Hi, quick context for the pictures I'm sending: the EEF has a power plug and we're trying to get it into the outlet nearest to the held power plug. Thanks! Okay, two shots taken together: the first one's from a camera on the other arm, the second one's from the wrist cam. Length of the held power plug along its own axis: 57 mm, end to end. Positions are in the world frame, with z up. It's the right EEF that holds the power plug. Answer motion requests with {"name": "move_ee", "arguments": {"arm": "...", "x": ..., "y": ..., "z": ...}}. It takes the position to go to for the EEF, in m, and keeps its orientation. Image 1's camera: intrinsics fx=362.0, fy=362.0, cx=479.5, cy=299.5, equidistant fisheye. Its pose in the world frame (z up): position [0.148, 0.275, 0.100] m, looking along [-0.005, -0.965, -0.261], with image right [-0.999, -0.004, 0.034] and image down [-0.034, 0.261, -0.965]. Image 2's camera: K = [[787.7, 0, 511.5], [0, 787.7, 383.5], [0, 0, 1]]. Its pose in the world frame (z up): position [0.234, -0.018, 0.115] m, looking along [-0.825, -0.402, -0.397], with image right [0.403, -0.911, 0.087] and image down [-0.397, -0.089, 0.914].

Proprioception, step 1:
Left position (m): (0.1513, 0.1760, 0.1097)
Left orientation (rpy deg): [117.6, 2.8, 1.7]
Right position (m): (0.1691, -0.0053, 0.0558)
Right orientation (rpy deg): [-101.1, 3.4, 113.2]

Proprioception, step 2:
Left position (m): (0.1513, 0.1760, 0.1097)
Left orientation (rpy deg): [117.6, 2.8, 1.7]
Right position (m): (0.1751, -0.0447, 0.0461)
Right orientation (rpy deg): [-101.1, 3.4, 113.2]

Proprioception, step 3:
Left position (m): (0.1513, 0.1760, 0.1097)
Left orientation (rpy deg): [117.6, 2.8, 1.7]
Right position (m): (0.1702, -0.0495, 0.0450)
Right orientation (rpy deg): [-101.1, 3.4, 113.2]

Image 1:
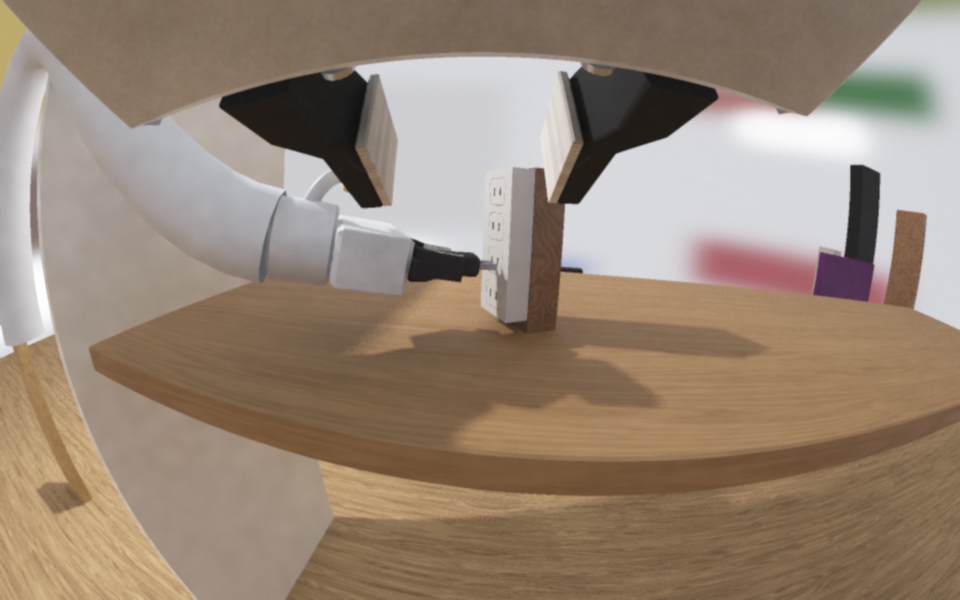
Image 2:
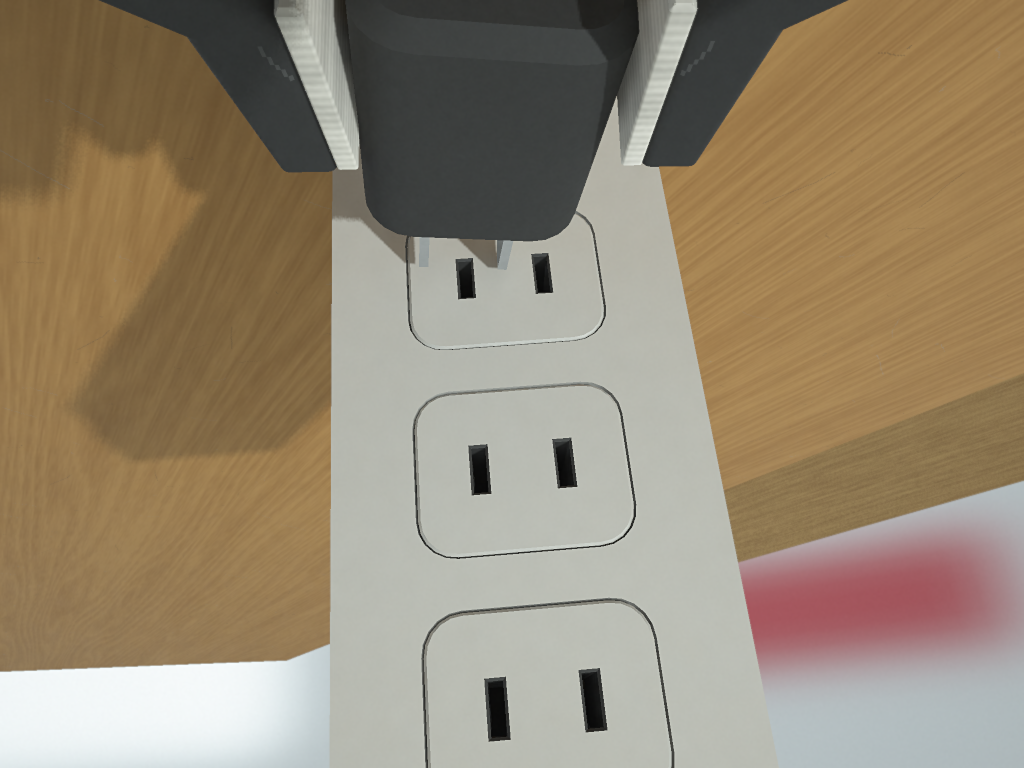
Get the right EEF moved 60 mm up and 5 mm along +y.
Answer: {"name": "move_ee", "arguments": {"arm": "right", "x": 0.1702, "y": -0.0445, "z": 0.1050}}

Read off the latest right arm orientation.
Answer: [-101.1, 3.4, 113.2]
